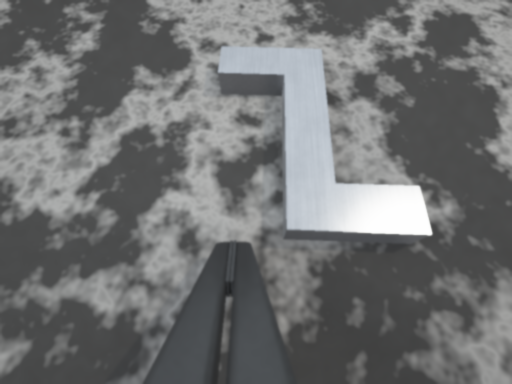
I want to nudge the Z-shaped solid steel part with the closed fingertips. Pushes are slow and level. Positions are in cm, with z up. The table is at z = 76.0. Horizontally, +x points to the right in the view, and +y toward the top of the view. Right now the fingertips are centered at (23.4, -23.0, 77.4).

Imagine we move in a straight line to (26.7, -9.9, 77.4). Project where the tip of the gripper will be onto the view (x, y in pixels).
(287, 63)

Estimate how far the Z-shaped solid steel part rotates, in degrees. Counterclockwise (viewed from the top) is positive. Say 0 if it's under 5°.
-8
